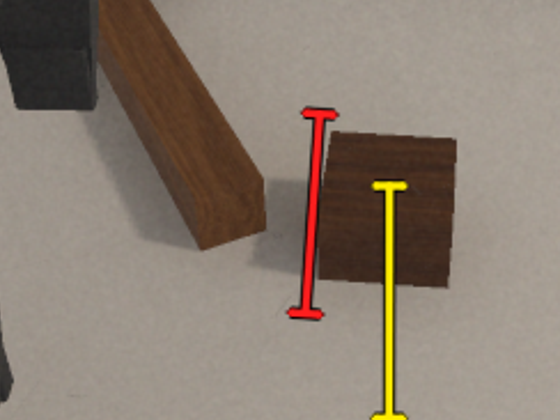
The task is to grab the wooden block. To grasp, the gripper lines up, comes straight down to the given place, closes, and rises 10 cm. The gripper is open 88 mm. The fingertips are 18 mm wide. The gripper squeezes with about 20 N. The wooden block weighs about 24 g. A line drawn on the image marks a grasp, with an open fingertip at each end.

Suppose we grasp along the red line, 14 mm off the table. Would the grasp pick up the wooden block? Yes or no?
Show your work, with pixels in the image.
Open fingertips: (305, 313) and (319, 113)
Way in: clear.
The fingers overlap it by 12 mm from their tips.
Width at the pads: 38 mm
Once gripped, the pads press on it head-on.
Weight: about 24 g
Center of mass: (388, 208), 18 mm horizontally from the middle of where it's gripped
The pads can hold that.
Answer: Yes
